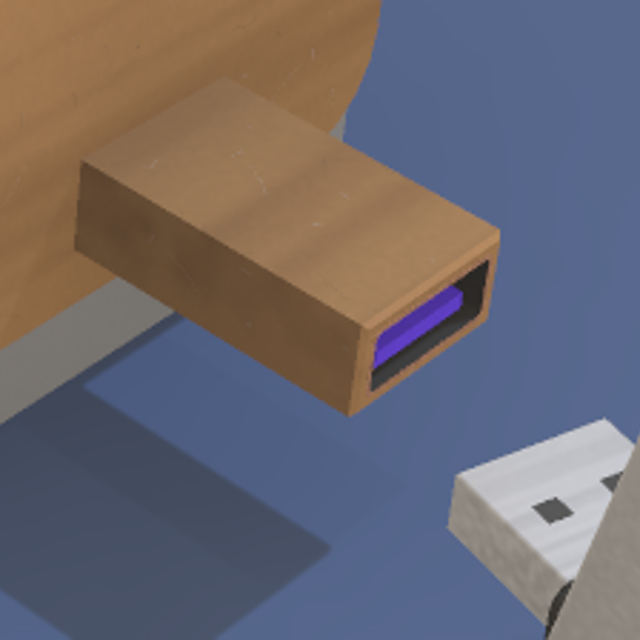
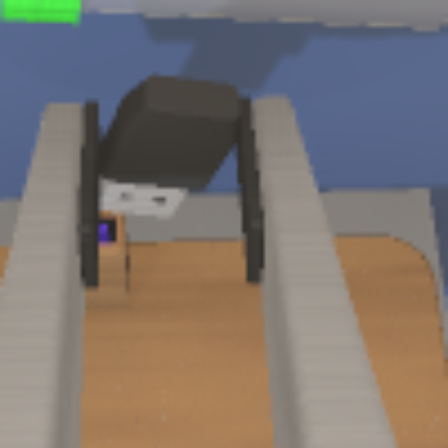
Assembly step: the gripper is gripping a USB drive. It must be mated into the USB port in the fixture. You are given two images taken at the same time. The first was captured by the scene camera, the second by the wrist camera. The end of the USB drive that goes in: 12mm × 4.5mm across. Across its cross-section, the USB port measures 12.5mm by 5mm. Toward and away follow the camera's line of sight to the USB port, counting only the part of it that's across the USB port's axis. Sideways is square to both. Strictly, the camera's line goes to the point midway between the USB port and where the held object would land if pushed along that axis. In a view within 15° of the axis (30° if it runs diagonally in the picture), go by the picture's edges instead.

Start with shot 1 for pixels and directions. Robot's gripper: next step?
Swing the USB drive's tail end 10 deg up in the image and 13 deg away from the camera, pivoting on its tip. Shift the USB drive 5.0 mm up in the image and 8.7 mm away from the camera. Then push it straight in.
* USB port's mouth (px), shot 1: (429, 324)
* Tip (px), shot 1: (525, 471)
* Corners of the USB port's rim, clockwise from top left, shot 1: (376, 335), (490, 256), (480, 314), (368, 394)
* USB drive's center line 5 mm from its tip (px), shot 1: (574, 518)
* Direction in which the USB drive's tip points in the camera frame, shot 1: [-0.53, -0.48, 0.70]
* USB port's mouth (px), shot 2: (78, 230)
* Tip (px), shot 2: (133, 201)
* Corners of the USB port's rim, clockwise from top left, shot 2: (41, 218), (115, 216), (116, 243), (40, 245)
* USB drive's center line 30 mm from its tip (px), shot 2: (187, 106)
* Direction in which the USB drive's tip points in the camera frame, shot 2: [-0.26, 0.50, 0.83]
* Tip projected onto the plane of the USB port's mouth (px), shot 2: (137, 241)
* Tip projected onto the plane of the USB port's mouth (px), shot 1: (343, 361)
